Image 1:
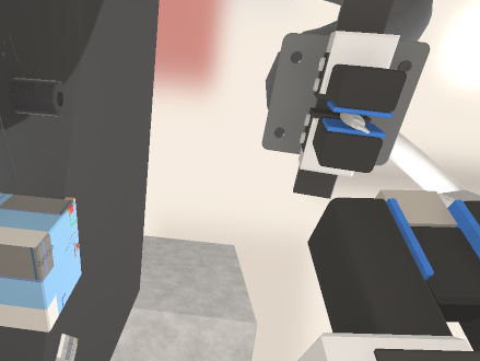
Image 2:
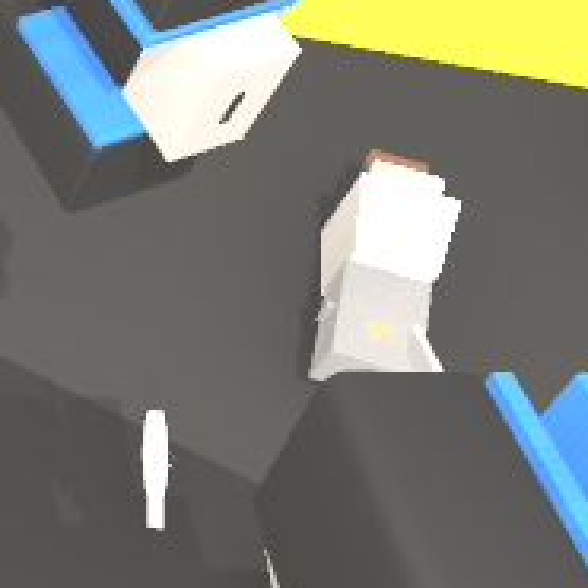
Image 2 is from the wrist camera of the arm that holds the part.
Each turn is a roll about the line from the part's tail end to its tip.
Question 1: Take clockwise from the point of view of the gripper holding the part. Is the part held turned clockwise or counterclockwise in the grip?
Counterclockwise

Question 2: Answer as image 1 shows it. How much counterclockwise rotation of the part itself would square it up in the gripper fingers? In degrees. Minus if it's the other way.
19
